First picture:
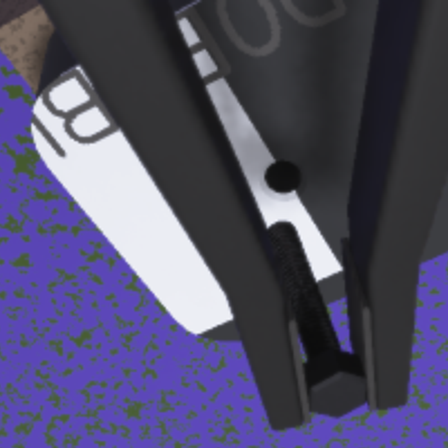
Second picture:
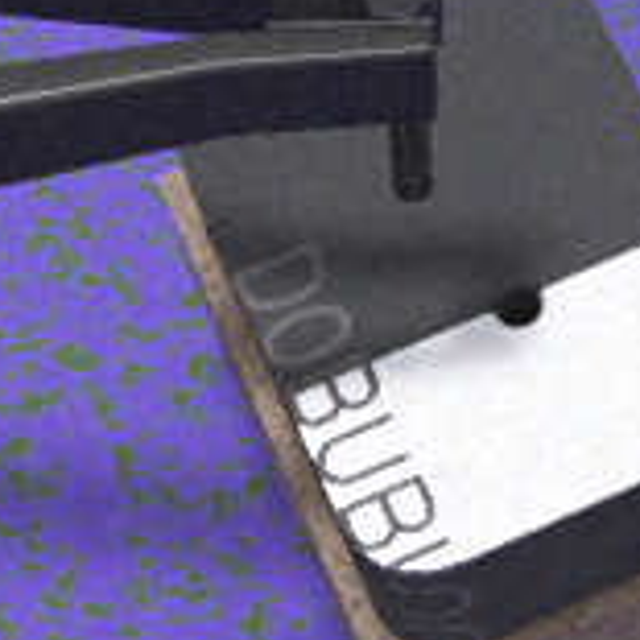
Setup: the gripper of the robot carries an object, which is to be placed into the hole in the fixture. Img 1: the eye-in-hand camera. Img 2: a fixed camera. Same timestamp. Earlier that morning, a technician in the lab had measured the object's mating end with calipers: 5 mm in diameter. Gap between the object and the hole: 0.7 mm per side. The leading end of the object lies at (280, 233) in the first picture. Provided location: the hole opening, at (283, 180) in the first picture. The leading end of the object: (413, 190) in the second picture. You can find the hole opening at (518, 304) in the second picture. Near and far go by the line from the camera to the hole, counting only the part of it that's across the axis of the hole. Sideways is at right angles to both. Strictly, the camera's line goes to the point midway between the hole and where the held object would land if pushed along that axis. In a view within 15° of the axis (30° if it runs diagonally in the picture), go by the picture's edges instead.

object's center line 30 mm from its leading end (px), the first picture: (333, 380)
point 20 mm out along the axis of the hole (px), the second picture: (494, 218)
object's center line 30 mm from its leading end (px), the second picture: (399, 13)
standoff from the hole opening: 2.80 cm
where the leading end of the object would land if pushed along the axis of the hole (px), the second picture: (450, 312)
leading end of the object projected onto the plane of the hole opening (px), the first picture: (274, 132)

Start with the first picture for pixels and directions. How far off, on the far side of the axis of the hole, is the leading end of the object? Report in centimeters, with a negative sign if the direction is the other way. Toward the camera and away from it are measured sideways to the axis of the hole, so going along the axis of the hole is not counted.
-0.88

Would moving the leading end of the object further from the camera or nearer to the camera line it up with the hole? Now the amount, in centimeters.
further, 0.88 cm

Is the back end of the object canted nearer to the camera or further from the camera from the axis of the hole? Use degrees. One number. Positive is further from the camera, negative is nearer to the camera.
+5

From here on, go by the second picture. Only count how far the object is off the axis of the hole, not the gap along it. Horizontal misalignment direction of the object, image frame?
left

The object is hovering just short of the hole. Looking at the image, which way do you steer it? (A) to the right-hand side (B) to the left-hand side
A
